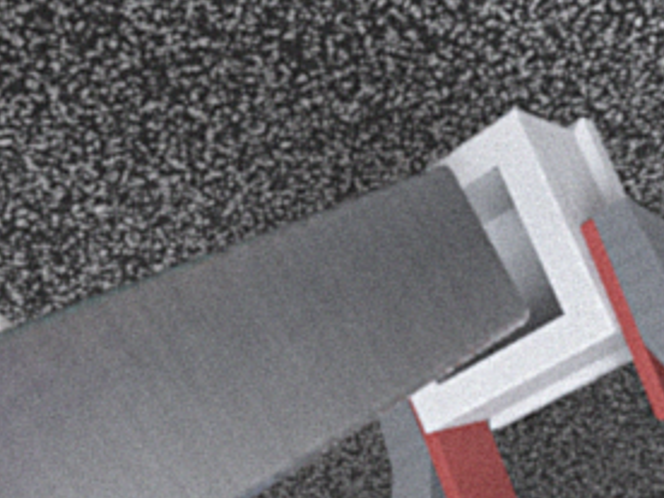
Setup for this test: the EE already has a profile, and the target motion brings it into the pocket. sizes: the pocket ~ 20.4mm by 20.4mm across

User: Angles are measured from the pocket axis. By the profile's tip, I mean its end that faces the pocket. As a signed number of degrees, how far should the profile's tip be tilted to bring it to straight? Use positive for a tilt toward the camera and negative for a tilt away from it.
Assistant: -6°

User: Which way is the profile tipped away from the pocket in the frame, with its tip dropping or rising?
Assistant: rising
